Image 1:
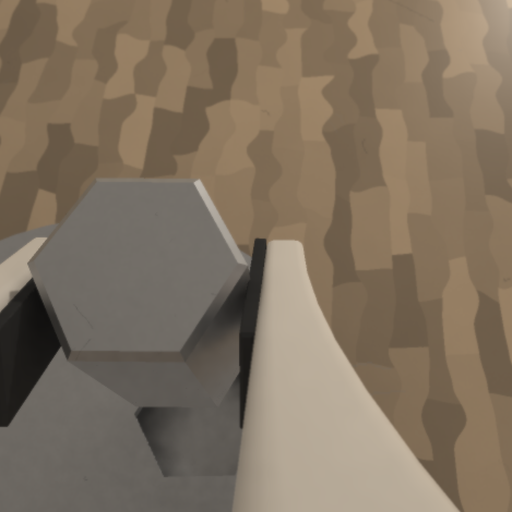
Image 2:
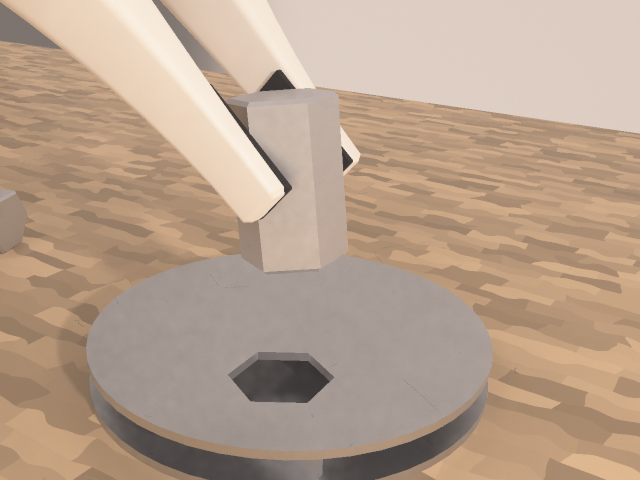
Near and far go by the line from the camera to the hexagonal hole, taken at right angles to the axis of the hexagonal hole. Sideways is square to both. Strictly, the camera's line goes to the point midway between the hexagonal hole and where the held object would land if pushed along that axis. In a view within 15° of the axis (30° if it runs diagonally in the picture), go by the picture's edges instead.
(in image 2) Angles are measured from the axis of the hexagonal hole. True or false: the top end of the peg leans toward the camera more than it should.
False

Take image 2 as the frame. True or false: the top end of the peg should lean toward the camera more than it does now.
True

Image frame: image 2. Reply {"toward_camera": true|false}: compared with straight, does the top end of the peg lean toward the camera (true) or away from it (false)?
{"toward_camera": false}

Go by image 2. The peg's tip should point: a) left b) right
a

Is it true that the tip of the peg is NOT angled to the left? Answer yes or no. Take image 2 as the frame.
yes

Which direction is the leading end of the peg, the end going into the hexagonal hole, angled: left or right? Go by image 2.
right

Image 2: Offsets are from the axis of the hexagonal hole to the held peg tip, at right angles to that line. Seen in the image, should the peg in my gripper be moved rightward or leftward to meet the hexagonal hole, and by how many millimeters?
Leftward, 3.7 mm

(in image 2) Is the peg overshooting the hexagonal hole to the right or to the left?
right

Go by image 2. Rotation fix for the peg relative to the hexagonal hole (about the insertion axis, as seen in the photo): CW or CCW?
CCW

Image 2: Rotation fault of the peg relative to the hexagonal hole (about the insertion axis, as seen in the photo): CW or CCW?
CW

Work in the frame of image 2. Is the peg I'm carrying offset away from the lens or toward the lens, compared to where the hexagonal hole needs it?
It's offset toward the lens.

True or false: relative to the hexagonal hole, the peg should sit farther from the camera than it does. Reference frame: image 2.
True

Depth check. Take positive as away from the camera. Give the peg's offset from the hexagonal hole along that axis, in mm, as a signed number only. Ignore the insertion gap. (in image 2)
-2.4
